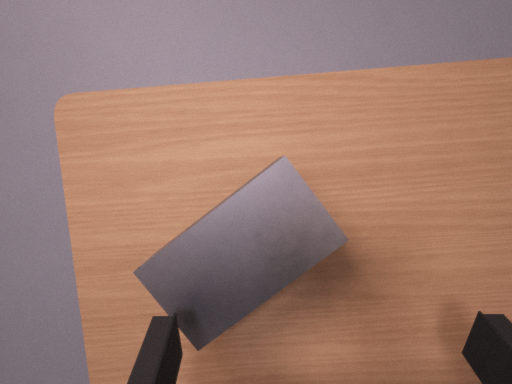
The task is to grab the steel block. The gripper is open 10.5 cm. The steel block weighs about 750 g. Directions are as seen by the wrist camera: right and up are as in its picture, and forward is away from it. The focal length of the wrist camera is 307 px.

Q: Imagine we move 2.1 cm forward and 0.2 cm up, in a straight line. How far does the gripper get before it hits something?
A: About 0.9 cm
